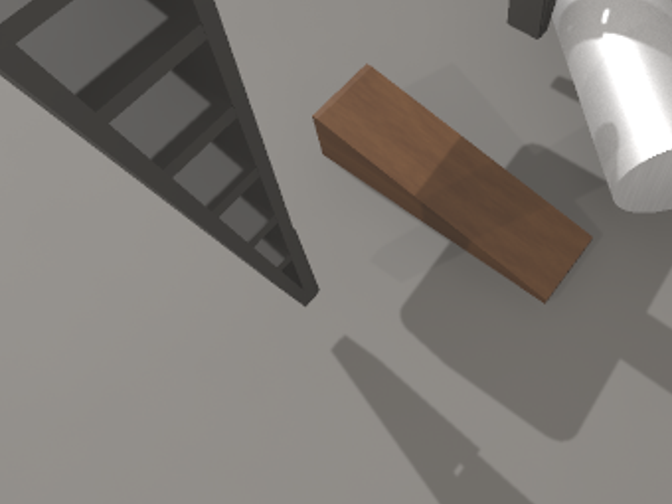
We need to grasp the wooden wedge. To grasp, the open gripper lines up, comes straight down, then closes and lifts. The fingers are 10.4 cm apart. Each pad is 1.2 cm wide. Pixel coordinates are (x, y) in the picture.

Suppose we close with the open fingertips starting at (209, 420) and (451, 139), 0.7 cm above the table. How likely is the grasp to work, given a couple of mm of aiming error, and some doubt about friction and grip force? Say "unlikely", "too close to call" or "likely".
too close to call
